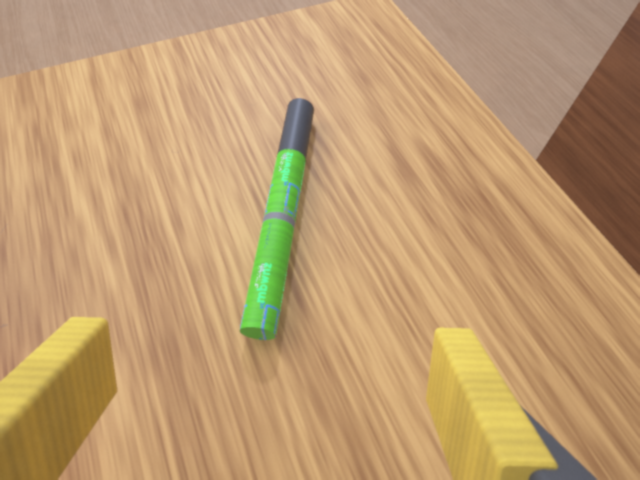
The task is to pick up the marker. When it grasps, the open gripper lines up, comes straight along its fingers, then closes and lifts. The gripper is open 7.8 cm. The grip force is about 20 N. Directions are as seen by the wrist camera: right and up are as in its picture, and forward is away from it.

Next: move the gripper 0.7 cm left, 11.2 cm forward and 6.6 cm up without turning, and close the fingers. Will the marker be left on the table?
Yes.

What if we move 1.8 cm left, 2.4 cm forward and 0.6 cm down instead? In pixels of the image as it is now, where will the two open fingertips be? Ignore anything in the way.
[92, 354] and [350, 361]

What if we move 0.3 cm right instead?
[126, 356] and [441, 365]

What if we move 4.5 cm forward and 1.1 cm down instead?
[174, 353] and [397, 359]

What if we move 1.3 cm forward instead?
[136, 344] and [419, 352]

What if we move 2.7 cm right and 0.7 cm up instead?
[224, 326] and [539, 336]

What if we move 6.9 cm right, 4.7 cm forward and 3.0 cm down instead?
[370, 406] and [590, 412]

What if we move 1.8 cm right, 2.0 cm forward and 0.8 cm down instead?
[206, 364] and [473, 372]
